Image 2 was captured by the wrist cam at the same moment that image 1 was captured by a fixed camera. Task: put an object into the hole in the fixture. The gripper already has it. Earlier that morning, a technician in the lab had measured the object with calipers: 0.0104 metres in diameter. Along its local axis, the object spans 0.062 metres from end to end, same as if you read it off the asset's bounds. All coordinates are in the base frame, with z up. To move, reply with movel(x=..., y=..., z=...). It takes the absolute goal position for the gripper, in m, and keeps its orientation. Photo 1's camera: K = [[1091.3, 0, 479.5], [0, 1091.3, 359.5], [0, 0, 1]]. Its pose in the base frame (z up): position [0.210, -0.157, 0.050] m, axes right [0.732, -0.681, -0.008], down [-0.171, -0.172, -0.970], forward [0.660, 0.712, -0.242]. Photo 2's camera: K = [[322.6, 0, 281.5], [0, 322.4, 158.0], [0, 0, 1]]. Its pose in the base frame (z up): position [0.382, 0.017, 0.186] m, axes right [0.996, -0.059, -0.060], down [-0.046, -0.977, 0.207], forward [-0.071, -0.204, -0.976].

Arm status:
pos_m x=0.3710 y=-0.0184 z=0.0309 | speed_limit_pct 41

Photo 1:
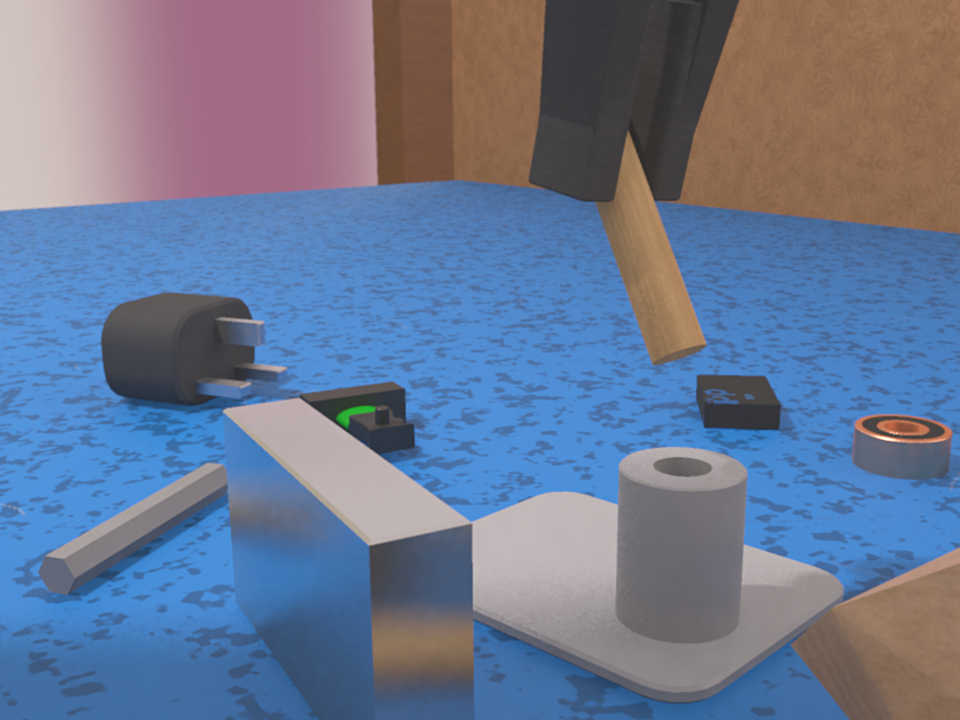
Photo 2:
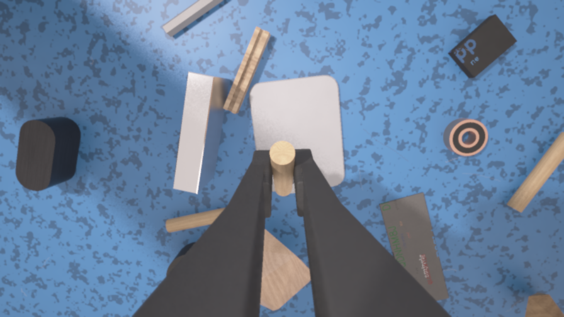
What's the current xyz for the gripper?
x=0.3710 y=-0.0184 z=0.0309

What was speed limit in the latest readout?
41%

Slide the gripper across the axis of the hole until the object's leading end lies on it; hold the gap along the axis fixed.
movel(x=0.3742, y=-0.0178, z=0.0309)
